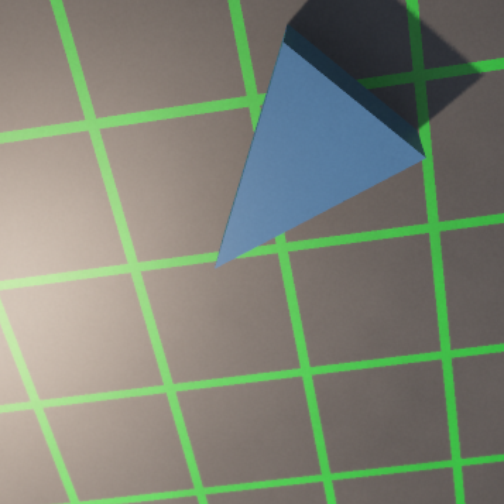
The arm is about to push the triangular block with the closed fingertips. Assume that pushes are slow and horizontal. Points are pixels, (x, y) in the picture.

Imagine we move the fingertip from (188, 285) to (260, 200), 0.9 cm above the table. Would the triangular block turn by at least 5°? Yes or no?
No
